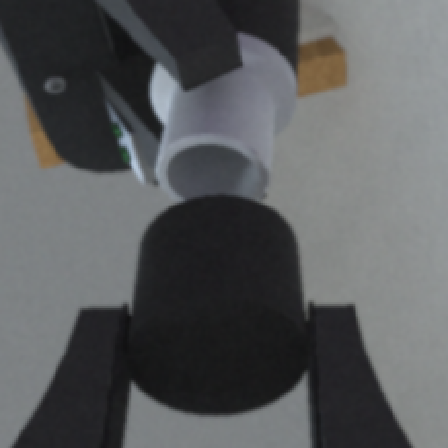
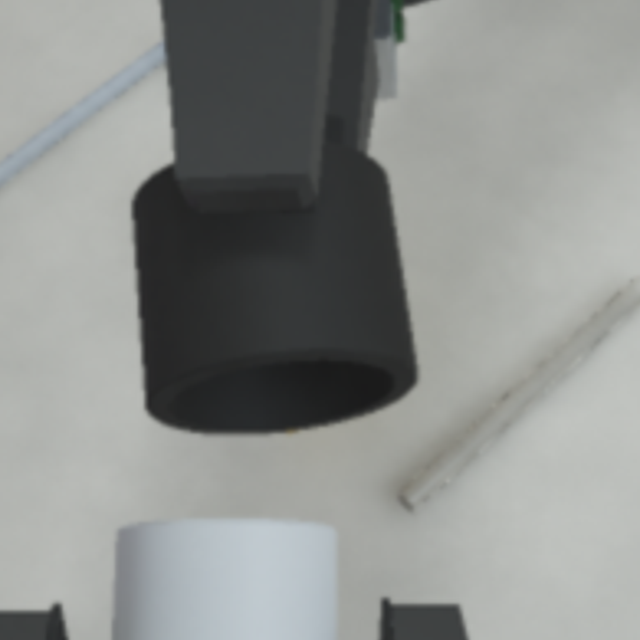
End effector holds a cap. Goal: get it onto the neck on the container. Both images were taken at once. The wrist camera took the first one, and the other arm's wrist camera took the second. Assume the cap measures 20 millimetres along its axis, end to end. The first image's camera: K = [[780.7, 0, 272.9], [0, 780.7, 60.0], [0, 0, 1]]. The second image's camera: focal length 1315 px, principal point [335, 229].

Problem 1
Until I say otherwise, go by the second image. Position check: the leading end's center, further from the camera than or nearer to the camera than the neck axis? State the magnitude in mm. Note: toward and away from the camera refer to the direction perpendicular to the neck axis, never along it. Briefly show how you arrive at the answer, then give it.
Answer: The second image: leading end at [283, 397], neck at [227, 528]
The first image: leading end at [219, 252], neck at [212, 176]
Let g be the gap along the axis, d the offset away from the second image's camera, and s the offset to the right in the second image
s ≈ 5.0 mm
In the second image it looks 11.8 mm out along the axis: 1.0 g - 0.08 d = 11.8
In the first image it looks 2.8 mm across the axis (right is positive): 0.96 d + 0.28 s = 2.8
Solving: g = 11.9 mm, d = 1.5 mm
=> further, 1.5 mm

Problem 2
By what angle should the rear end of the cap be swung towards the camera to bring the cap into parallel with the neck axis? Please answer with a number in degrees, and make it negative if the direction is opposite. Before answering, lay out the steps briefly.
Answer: Leading end at [283, 397]
10 mm back along its center line: [272, 297]
If it were straight, that would be at [283, 293]
The difference has a component of 2.9 px further from the camera
At about 2.65 px/mm, that's 2.9 / 2.65 = 1.1 mm
Its rear end leans asin(1.1 / 10) = 6° that way, so its leading end points nearer to the camera
=> 6

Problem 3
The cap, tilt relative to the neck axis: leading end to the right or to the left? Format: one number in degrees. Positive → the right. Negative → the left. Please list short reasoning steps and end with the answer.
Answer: Leading end at [283, 397]
10 mm back along its center line: [272, 297]
If it were straight, that would be at [283, 293]
The difference has a component of 11.4 px to the left
At about 10.46 px/mm, that's 11.4 / 10.46 = 1.1 mm
Its rear end leans asin(1.1 / 10) = 6° that way, so its leading end points to the right
=> 6
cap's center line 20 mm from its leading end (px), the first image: [218, 358]
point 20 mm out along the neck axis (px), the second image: [230, 309]
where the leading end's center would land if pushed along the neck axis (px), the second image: [282, 529]
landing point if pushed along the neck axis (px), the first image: [226, 195]
